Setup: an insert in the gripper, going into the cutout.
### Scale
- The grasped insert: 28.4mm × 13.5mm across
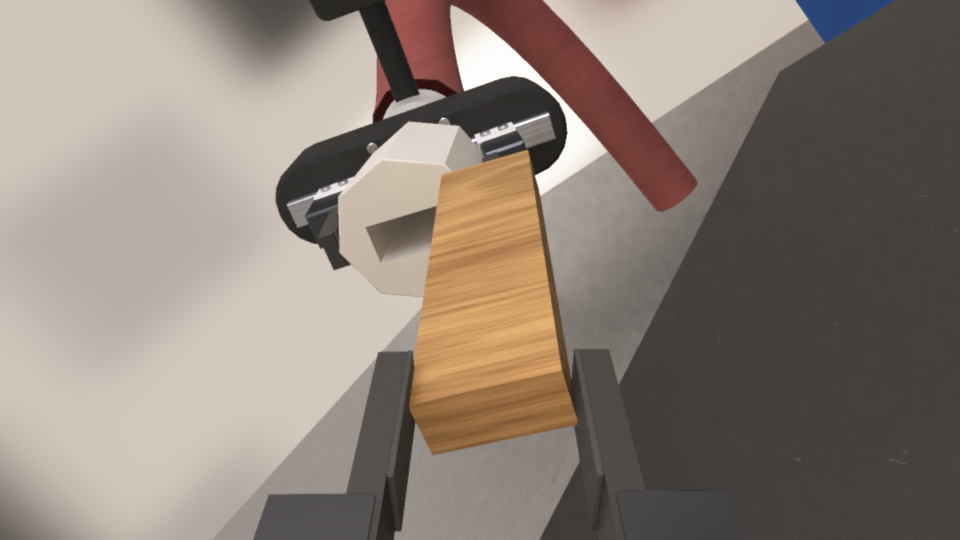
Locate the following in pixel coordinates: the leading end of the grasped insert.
[490, 181]
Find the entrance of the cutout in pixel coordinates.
[412, 233]
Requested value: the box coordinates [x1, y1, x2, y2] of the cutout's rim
[365, 203, 459, 263]
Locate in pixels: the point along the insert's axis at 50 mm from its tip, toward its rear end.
[491, 262]
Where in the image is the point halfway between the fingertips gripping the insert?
[493, 375]
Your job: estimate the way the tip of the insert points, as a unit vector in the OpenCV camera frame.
[0.01, -0.53, 0.85]
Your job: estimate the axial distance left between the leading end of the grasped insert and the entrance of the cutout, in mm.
1 mm
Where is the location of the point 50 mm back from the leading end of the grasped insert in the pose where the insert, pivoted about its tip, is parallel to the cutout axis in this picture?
[482, 241]
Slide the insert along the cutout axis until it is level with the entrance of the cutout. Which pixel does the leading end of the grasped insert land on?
[490, 180]
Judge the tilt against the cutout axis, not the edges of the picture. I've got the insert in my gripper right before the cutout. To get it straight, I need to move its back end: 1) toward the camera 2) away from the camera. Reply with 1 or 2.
1
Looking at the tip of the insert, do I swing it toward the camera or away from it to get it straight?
Away
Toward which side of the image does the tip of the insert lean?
Left
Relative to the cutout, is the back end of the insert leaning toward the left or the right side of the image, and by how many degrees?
Toward the right side, 4.5 degrees
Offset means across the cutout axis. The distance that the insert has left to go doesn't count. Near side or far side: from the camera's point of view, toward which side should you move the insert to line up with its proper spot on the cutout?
Far side
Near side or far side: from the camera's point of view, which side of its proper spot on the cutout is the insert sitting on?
Near side
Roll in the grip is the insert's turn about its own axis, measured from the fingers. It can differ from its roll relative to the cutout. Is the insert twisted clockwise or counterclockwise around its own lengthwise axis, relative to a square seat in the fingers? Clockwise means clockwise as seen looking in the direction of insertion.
Counterclockwise
